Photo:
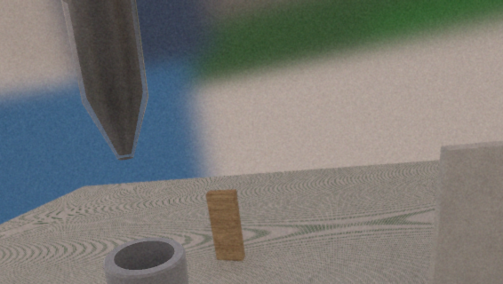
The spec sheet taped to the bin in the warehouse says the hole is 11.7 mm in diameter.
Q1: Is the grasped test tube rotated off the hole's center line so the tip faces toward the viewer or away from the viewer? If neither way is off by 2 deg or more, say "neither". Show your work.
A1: If it were straight, the grasped test tube would be seen about 81° from end-on
It's seen about 81° from end-on
Its tail end leans 81 - 81 = 0°
Final answer: neither
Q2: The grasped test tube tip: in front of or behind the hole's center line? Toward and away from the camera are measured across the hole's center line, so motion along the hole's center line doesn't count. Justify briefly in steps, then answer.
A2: Tip at (125, 158), hole at (144, 254)
Gap along the axis ≈ 18.3 mm
Pushed straight in, it lands at (140, 250)
Its miss has a component of 4.6 px away from the viewer
Scale that way ≈ 2.27 px/mm
Offset = 4.6 / 2.27 = 2.0 mm
Final answer: behind
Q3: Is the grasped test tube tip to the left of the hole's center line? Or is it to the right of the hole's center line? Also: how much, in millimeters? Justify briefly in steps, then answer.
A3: Tip at (125, 158), hole at (144, 254)
Gap along the axis ≈ 18.3 mm
Pushed straight in, it lands at (140, 250)
Its miss has a component of 3.0 px to the left
Scale that way ≈ 5.17 px/mm
Offset = 3.0 / 5.17 = 0.6 mm
Final answer: left, 0.6 mm
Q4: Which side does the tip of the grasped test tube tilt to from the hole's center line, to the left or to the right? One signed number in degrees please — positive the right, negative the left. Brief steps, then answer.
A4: Tip at (125, 158)
20 mm back along its center line: (104, 30)
If it were straight, that would be at (104, 31)
The difference has a component of 0.3 px to the left
At about 6.53 px/mm, that's 0.3 / 6.53 = 0.0 mm
Its tail end leans asin(0.0 / 20) = 0° that way
Final answer: 0
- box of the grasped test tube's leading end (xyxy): [117, 156, 133, 160]
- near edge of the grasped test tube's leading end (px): (125, 159)
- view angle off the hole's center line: 63 deg
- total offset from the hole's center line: 2.1 mm
